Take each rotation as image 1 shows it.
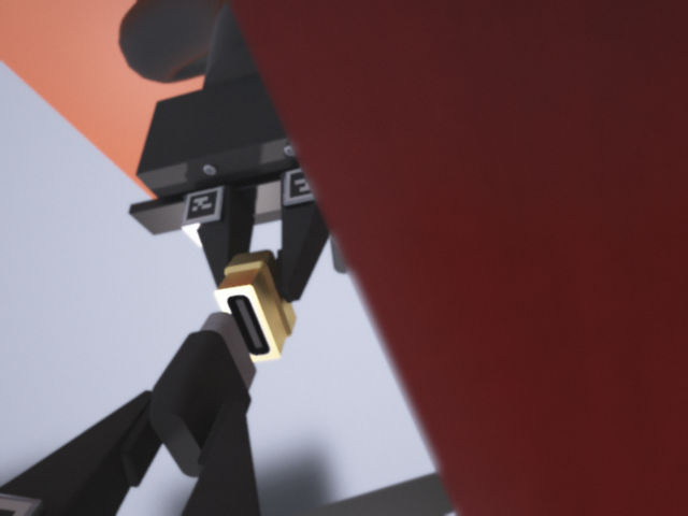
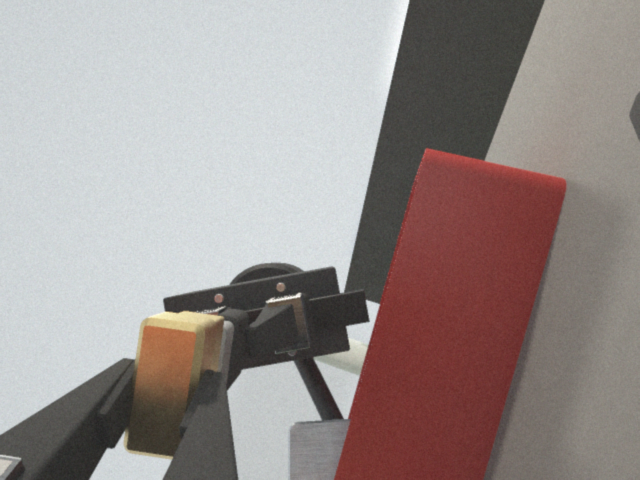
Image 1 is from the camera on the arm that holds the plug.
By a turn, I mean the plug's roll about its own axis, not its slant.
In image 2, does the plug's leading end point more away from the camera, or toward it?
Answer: toward

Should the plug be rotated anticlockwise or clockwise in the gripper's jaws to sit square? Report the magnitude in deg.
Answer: clockwise, 18°
